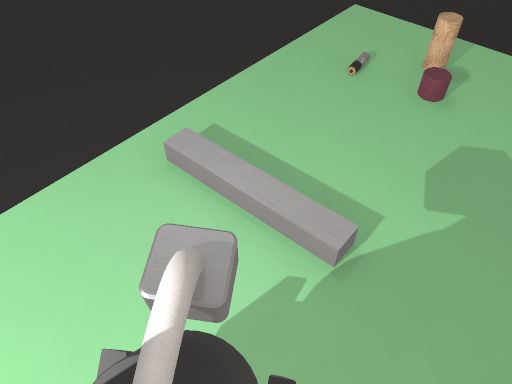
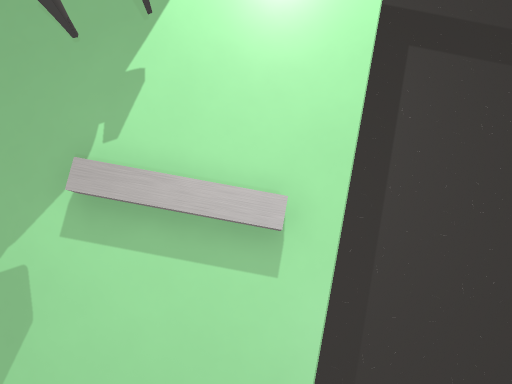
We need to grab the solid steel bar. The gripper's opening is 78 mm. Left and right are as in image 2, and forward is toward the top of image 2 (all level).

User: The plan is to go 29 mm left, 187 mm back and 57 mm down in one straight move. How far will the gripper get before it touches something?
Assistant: About 126 mm
